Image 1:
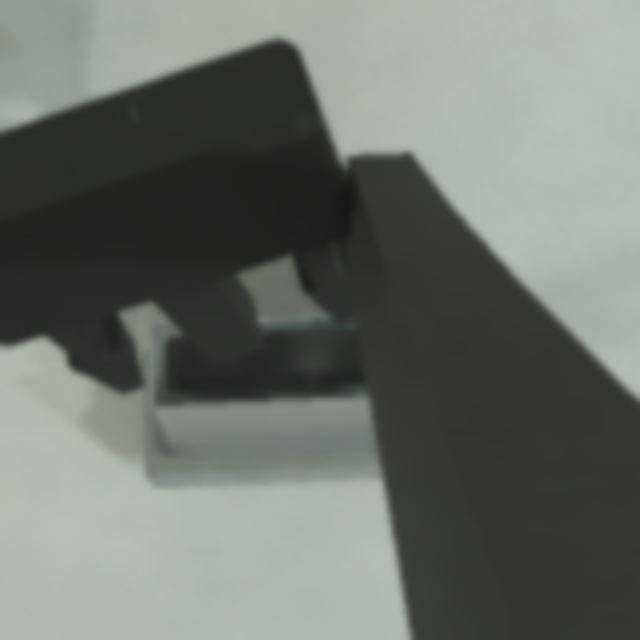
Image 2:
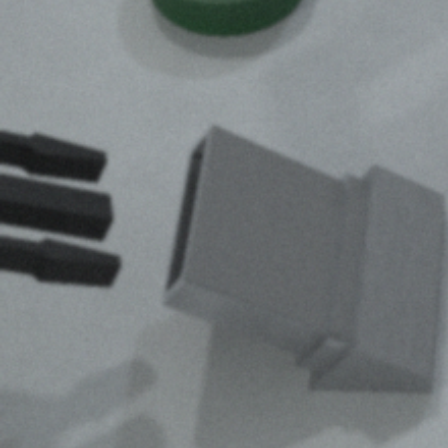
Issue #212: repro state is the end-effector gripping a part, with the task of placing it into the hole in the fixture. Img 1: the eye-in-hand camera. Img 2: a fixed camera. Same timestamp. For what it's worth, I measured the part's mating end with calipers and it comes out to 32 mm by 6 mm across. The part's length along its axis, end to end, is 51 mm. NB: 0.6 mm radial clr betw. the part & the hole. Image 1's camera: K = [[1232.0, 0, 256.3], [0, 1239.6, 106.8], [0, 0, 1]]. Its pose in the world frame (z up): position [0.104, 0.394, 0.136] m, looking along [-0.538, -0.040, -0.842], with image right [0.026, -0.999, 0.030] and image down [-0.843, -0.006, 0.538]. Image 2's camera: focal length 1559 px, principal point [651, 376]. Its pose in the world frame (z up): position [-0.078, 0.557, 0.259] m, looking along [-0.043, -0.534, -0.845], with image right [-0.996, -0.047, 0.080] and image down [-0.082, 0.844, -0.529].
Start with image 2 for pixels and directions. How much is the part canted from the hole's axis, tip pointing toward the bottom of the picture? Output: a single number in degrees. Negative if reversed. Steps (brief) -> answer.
Tip at [108, 218]
10 mm back along its center line: [50, 207]
If it were straight, that would be at [52, 196]
The difference has a component of 11.0 px toward the bottom of the picture
At about 5.76 px/mm, that's 11.0 / 5.76 = 1.9 mm
Its tail end leans asin(1.9 / 10) = 11° that way, so its tip points toward the top of the picture
Answer: -11
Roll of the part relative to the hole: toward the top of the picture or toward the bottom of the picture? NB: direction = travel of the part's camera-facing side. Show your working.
Across its tip, its midline runs from [102, 229] to [113, 207]
Matched to the hole, that would run from [102, 227] to [114, 209]
So it's rolled about 13° toward the top of the picture
Answer: Up
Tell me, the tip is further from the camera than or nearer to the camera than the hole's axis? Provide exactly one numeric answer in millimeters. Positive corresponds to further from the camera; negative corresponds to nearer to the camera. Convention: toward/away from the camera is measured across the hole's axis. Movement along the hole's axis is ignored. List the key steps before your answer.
Tip at [108, 218], hole at [186, 212]
Gap along the axis ≈ 13.4 mm
Pushed straight in, it lands at [179, 246]
Its miss has a component of 6.1 px nearer to the camera
Scale that way ≈ 1.48 px/mm
Offset = 6.1 / 1.48 = 4.1 mm
Answer: -4.1
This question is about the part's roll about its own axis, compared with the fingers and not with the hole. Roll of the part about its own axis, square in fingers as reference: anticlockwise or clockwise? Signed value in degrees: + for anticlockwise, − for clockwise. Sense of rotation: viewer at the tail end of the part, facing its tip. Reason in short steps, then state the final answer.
Across its tip, its midline runs from [102, 229] to [113, 207]
Square in the fingers, that would run from [102, 227] to [114, 209]
So it's rolled about 12° anticlockwise
Answer: 12
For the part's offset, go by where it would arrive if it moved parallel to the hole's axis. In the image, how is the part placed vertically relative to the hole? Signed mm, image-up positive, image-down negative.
-6.3 mm
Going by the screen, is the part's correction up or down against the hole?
The correction is up on the screen.
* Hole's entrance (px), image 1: [298, 358]
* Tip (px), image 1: [234, 332]
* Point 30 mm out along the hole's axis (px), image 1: [305, 296]
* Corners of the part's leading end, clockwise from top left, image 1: [108, 346], [348, 268], [363, 317], [119, 396]
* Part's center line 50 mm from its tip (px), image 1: [87, 154]
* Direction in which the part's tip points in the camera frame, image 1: [0.21, 0.43, 0.88]
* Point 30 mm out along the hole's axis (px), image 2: [24, 146]
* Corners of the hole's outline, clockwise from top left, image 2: [207, 133], [181, 276], [164, 294], [191, 152]
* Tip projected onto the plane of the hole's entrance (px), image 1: [237, 357]
